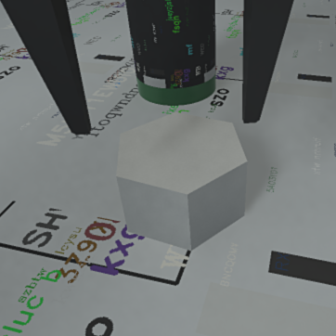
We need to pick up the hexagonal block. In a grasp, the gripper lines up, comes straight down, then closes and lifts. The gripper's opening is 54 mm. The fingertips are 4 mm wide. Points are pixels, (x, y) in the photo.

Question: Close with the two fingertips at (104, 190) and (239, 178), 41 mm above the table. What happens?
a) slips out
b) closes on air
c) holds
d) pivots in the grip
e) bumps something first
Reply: b
